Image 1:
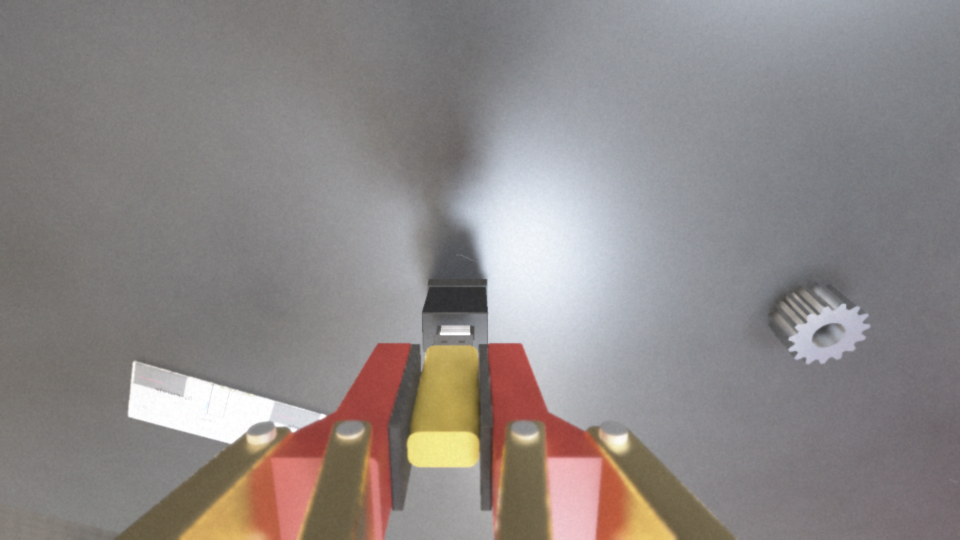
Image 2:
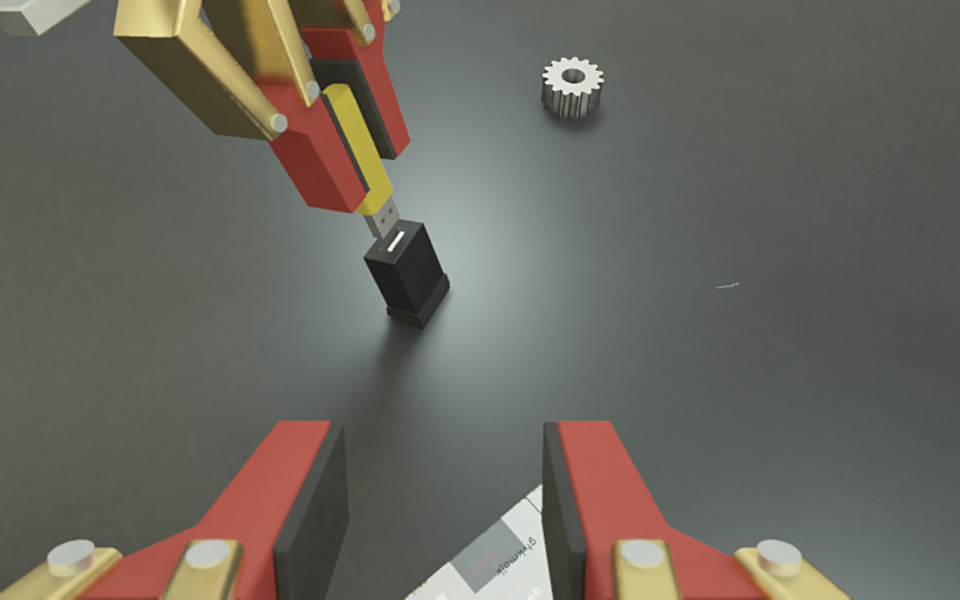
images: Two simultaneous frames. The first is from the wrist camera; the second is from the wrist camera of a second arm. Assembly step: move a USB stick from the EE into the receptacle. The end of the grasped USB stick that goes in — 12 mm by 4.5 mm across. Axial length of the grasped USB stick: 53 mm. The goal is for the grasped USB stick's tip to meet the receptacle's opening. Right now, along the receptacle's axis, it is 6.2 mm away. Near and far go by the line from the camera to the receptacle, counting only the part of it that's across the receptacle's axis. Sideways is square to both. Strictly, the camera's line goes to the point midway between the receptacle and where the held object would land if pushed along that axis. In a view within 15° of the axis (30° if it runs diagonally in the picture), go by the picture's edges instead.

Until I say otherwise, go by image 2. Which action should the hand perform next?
It's lined up and straight, so slide it straight in.
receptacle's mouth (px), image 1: x=455, y=333
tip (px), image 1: x=453, y=340
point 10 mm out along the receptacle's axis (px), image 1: x=453, y=346
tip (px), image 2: x=387, y=227
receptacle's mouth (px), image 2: x=393, y=239
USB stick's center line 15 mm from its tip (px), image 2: x=372, y=194
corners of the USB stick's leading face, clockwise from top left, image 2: x=390, y=214, x=400, y=216, x=383, y=239, x=373, y=237
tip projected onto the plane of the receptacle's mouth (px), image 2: x=392, y=239
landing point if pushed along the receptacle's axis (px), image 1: x=454, y=333
